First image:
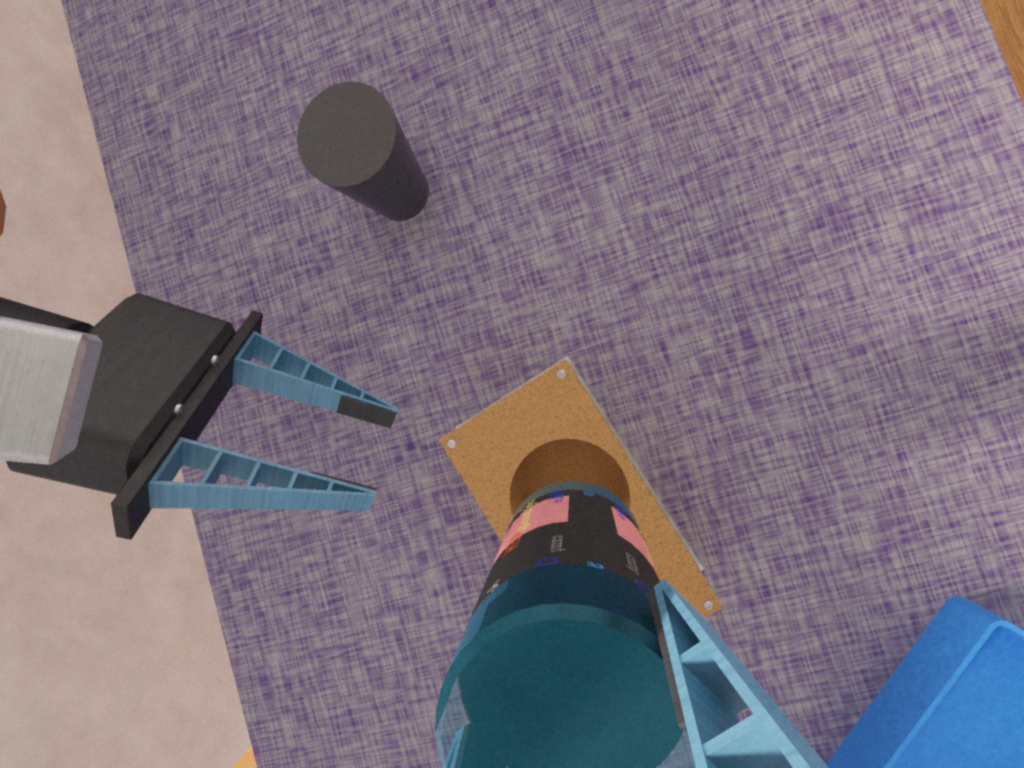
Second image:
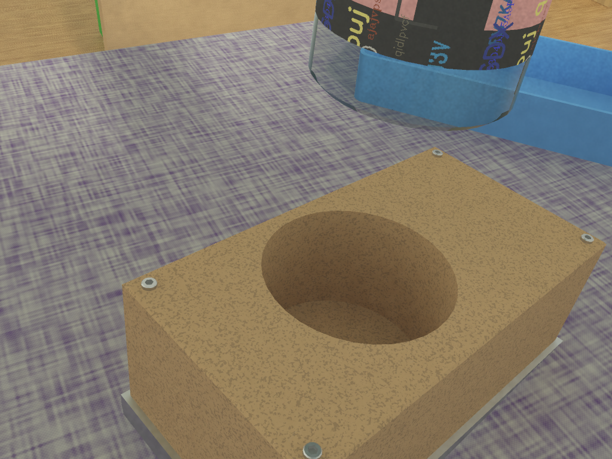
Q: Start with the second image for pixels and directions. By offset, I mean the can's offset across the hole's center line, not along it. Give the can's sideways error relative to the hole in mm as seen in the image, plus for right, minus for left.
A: +1 mm

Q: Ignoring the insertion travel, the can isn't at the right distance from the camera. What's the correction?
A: Bring it closer to the camera.

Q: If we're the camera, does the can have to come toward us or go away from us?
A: toward us
